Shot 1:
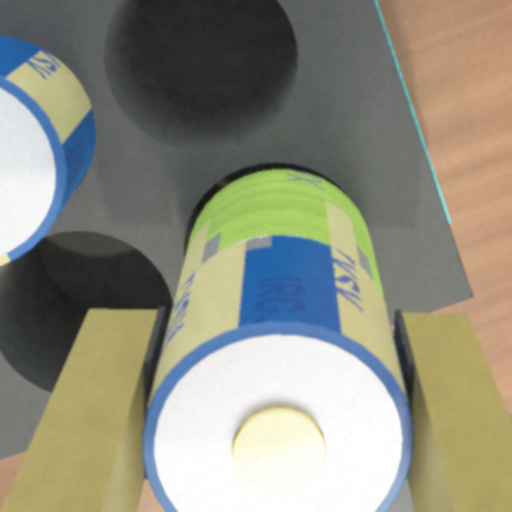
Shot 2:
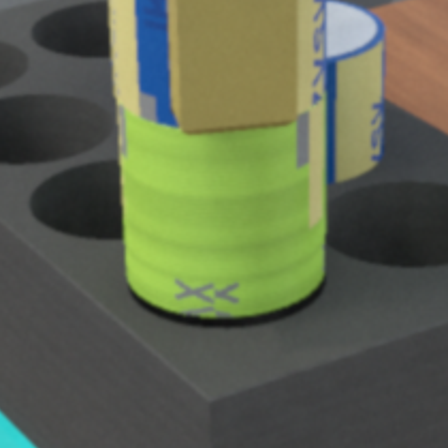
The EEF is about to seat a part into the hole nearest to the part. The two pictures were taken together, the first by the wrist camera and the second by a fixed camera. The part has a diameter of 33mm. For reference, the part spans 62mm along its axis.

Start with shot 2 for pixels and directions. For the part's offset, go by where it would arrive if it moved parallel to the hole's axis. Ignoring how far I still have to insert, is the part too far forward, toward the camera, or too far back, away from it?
It's too far forward.
